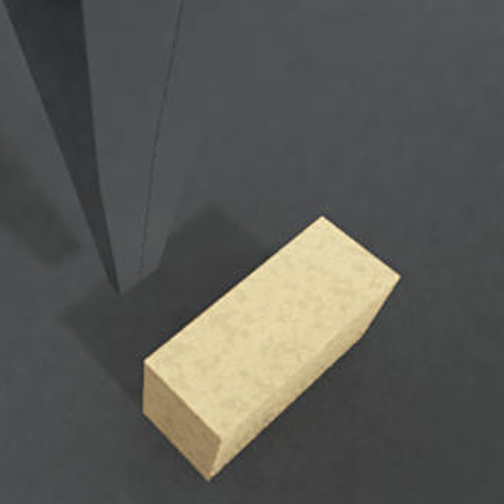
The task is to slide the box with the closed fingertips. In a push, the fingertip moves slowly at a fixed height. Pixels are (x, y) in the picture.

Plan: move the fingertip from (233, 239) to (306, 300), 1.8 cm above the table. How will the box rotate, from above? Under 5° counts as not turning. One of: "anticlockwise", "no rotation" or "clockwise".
clockwise
